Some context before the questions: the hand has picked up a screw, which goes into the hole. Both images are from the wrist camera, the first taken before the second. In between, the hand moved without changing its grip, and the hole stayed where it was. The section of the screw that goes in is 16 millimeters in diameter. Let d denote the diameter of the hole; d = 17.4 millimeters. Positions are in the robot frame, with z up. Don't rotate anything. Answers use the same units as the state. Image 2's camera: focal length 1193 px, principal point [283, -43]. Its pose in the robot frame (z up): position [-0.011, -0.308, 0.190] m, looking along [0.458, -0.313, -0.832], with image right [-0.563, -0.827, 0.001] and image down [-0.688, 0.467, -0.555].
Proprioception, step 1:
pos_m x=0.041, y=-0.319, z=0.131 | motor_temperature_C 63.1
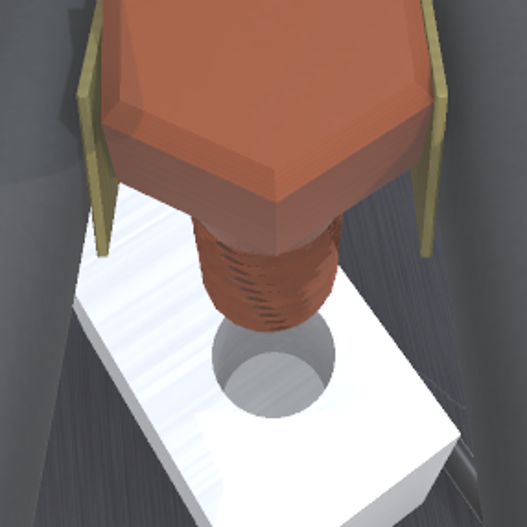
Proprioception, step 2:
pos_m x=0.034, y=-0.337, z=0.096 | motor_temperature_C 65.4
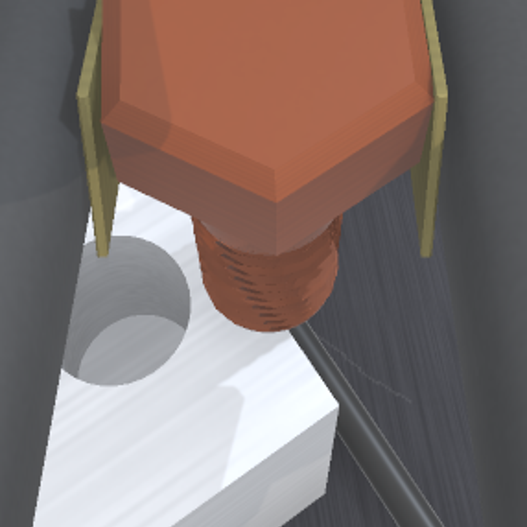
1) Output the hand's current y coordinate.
-0.337
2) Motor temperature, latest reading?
65.4 C
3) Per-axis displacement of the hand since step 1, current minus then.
x=-0.007, y=-0.018, z=-0.035
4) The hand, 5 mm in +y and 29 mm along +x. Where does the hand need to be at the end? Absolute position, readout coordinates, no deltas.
x=0.063, y=-0.332, z=0.096
